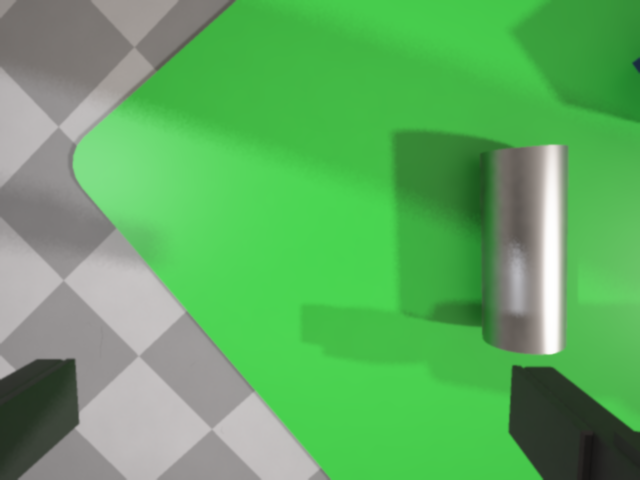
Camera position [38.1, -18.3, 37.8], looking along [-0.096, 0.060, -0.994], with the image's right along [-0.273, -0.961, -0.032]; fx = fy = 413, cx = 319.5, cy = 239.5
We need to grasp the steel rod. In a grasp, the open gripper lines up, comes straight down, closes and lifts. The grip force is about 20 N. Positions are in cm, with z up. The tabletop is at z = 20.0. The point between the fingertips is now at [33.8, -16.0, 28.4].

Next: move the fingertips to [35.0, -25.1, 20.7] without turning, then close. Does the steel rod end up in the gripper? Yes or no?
Yes
